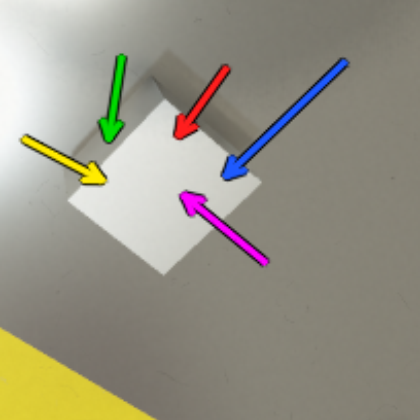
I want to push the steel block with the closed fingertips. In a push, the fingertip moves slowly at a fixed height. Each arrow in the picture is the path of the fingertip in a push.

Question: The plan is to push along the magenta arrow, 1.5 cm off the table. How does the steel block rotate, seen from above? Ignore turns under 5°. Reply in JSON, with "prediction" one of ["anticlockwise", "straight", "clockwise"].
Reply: {"prediction": "straight"}
